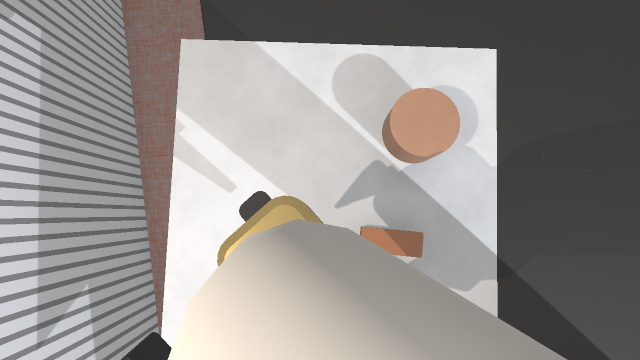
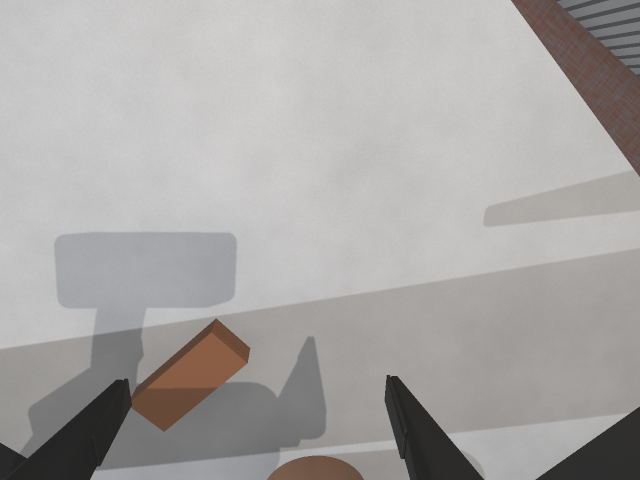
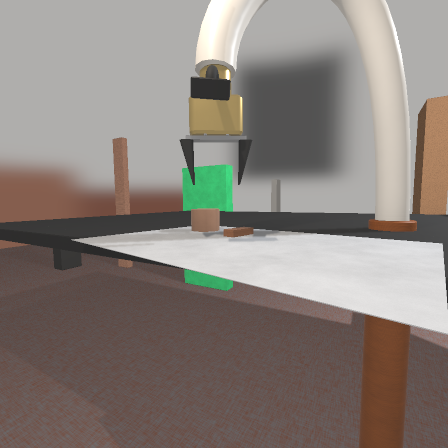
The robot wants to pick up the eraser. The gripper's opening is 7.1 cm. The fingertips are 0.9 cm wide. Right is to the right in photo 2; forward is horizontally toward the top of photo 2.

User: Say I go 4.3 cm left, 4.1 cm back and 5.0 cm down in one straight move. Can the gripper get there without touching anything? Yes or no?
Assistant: Yes
